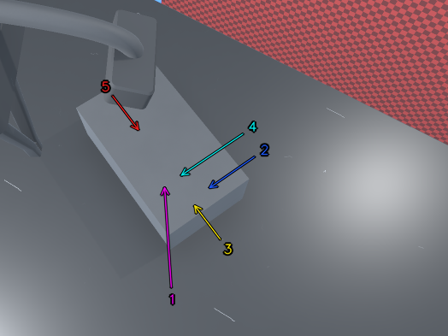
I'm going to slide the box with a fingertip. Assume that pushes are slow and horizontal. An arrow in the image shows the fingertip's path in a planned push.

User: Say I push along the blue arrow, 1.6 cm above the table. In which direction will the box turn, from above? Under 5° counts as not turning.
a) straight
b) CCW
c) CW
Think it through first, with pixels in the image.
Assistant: The push goes from [254, 156] to [209, 187].
In the image, it goes mostly left.
The center of mass is at [161, 154]. Projected to the push's height, it's at [162, 160].
The push's line passes below the center of mass.
Pushing left, below the center of mass, turns it clockwise.
Answer: c
